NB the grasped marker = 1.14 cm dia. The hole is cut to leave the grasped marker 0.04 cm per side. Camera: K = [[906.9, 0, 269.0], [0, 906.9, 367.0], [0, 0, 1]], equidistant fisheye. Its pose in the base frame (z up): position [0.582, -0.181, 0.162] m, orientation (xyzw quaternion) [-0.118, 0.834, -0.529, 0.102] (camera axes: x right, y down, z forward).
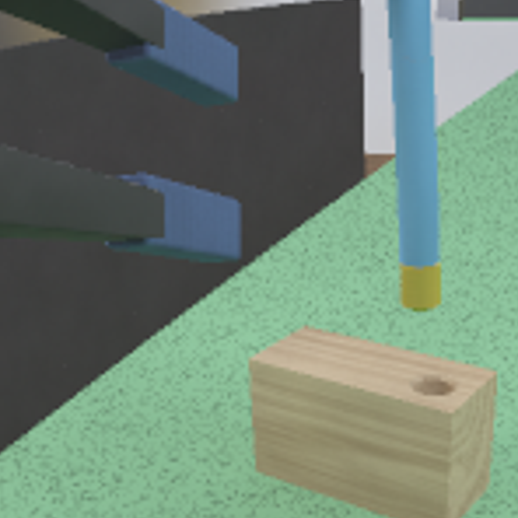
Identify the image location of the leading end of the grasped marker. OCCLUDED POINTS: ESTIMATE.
(420, 305)
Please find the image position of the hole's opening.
(433, 384)
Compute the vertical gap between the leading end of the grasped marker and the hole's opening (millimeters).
26.4
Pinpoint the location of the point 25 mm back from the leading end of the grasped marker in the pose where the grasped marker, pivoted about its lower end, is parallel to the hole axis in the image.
(422, 221)
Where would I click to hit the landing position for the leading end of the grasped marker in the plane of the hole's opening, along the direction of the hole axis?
(418, 388)
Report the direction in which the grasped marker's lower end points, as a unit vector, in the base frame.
[-0.04, 0.03, -1.00]
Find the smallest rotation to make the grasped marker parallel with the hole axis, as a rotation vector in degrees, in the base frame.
[-1, -2, 0]
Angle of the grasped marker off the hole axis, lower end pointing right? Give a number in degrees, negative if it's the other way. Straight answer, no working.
2
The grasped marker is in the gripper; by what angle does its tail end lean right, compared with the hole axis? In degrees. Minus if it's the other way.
-2
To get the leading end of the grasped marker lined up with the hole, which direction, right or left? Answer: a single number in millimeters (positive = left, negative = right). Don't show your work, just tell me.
-4.3
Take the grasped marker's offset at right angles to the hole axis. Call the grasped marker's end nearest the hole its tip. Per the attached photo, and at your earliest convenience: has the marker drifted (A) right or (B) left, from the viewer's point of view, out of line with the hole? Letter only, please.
B
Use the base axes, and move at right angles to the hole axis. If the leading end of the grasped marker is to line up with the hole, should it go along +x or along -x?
-x
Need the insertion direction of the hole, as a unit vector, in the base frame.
[0.00, 0.00, -1.00]
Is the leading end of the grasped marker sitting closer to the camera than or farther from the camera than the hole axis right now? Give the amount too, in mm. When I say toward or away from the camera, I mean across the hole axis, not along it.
Hard to tell from this view: probably between 9.0 mm closer and 2.0 mm farther. I'd look again from closer, or from another side.
